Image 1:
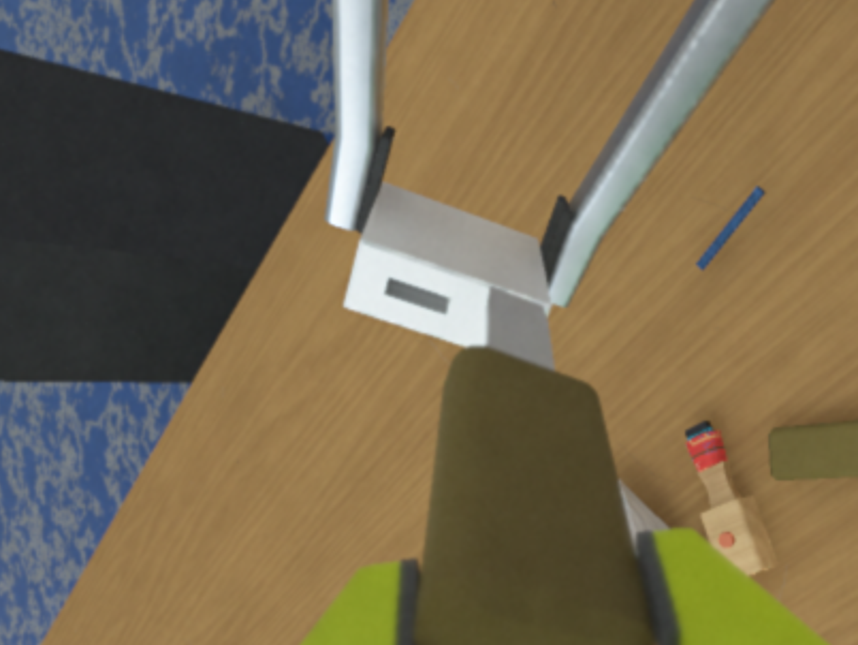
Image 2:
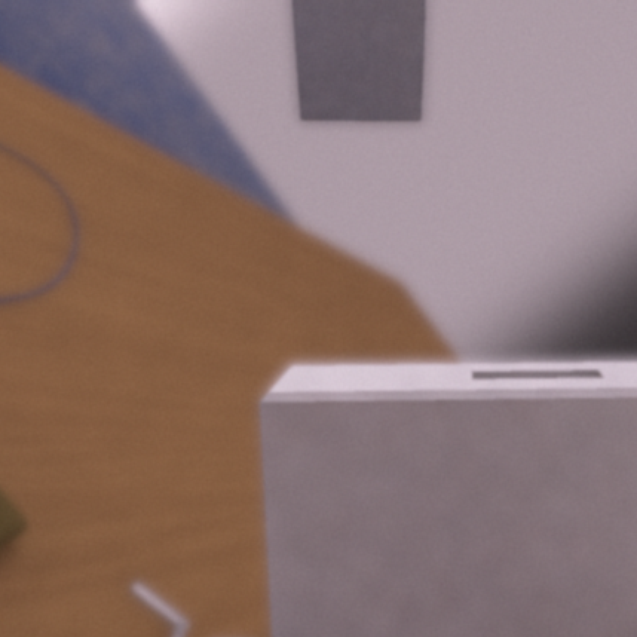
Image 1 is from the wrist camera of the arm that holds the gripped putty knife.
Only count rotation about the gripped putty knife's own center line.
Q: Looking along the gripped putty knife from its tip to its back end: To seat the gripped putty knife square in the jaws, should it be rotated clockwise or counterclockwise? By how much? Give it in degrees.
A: Clockwise, 26.6°
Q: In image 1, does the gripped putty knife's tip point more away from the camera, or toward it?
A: Away
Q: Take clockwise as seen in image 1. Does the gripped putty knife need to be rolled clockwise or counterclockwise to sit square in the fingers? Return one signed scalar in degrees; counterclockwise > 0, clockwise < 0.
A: +26.6
